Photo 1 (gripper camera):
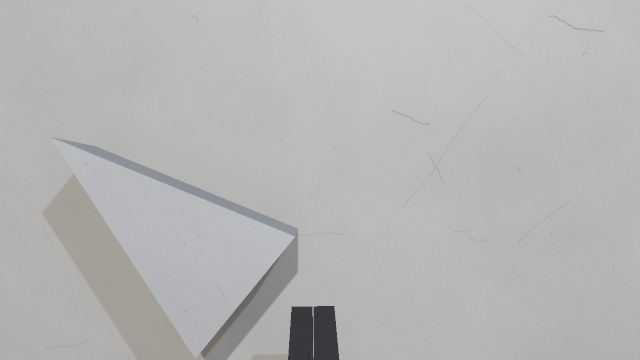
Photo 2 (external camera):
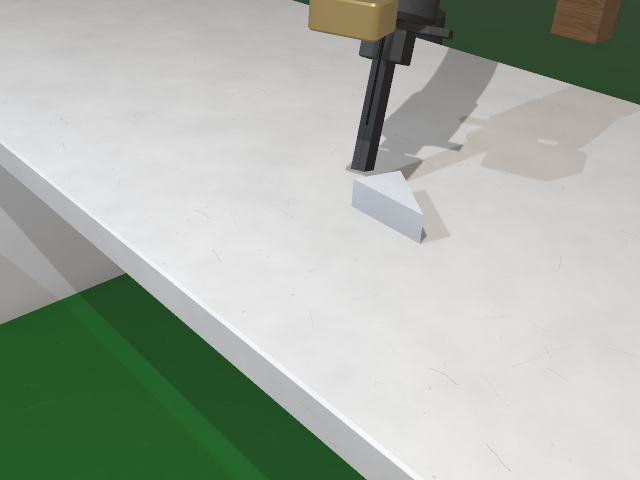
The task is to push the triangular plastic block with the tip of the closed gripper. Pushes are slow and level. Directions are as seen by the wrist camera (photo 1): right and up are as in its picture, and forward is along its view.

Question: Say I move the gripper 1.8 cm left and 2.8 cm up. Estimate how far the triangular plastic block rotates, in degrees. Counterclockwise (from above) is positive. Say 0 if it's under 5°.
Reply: 30

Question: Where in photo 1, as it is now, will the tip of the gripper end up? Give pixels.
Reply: (250, 242)

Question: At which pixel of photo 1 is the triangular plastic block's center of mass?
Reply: (193, 238)

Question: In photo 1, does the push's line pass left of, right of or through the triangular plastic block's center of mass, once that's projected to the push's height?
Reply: Right of it
